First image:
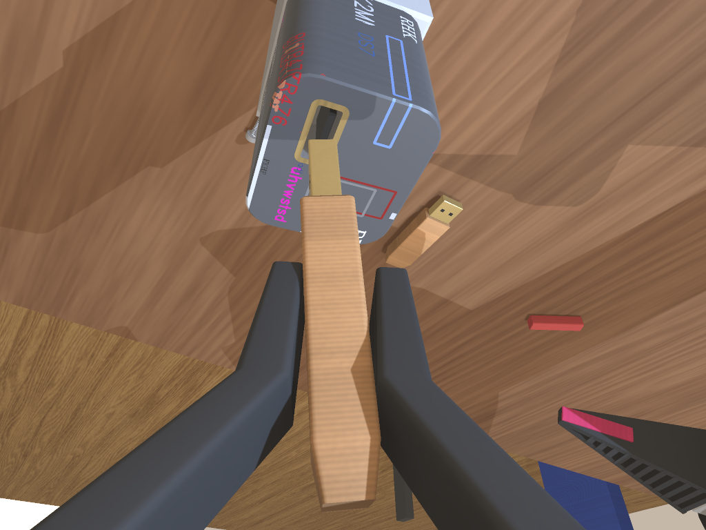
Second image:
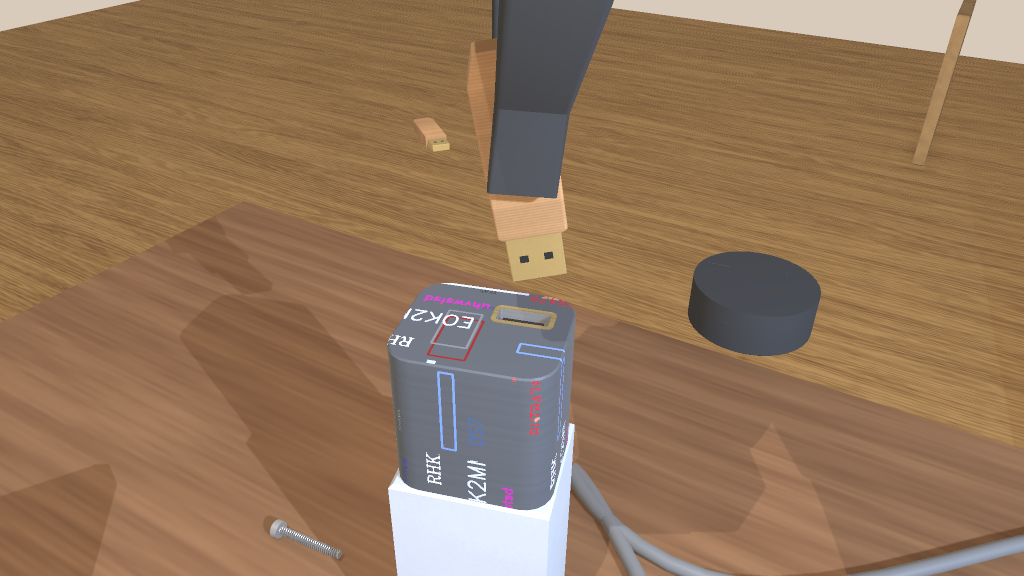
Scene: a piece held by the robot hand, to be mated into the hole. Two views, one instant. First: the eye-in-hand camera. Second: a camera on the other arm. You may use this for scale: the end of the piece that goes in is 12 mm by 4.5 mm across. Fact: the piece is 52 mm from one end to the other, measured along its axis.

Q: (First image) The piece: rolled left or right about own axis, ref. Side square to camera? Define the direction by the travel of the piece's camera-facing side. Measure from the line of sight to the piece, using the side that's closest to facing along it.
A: Right
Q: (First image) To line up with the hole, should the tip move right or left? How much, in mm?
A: Left, 0.4 mm
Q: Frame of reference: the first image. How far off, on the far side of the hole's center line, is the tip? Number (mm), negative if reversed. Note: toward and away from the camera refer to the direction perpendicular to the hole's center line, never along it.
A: -3.2
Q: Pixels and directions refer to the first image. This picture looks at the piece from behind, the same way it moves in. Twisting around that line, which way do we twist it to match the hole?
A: Clockwise.
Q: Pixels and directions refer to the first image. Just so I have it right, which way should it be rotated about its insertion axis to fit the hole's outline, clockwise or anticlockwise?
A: Clockwise
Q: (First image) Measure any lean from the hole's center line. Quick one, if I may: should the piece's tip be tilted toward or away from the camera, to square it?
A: Away
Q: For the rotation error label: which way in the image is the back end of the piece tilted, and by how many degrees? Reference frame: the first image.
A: Right, 5°
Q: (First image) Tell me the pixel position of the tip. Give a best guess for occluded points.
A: (322, 163)
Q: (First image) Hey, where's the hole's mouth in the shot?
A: (320, 135)
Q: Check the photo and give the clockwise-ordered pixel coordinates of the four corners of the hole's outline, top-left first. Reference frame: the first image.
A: (318, 104), (343, 112), (323, 163), (299, 156)
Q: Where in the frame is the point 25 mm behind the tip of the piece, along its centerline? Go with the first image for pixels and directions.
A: (331, 297)
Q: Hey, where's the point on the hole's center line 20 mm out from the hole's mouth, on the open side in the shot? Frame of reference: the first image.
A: (317, 210)
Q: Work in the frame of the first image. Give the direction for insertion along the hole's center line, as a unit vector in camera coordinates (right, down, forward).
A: [-0.02, -0.77, 0.64]
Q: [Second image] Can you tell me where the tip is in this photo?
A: (539, 272)
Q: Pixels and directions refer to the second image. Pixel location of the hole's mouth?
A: (523, 317)
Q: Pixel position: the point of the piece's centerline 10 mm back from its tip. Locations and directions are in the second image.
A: (532, 235)
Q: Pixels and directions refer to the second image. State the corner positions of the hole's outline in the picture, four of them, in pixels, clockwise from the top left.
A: (500, 307), (552, 315), (547, 326), (495, 319)
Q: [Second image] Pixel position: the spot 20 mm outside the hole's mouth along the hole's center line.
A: (525, 240)
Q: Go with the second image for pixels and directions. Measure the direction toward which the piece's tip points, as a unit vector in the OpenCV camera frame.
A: [0.15, 0.78, 0.60]
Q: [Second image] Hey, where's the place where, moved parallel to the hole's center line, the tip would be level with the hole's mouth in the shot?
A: (537, 318)
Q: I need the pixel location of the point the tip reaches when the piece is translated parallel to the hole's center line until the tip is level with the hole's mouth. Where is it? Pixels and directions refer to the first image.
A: (323, 120)
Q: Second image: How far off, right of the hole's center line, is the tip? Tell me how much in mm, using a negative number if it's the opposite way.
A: 3.2
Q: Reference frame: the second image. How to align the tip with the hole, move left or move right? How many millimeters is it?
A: Left, 3.2 mm
